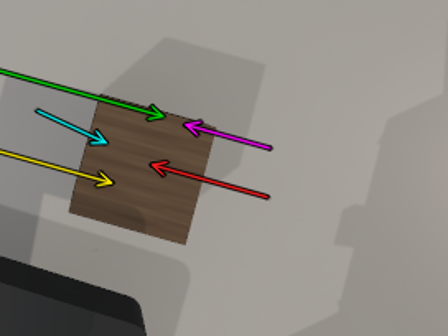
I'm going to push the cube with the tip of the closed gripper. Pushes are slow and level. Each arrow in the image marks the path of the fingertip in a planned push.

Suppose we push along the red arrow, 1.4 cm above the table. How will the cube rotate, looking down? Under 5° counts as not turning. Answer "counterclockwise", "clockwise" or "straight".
straight
